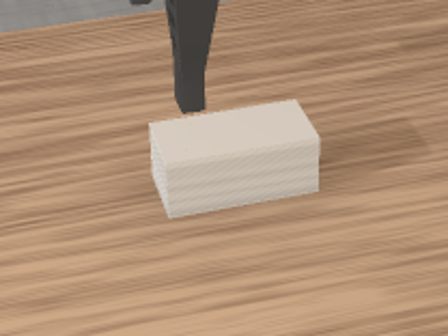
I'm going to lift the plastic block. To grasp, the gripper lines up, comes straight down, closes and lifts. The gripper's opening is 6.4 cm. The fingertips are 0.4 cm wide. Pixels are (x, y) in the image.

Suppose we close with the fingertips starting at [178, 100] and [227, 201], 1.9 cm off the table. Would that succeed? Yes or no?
Yes
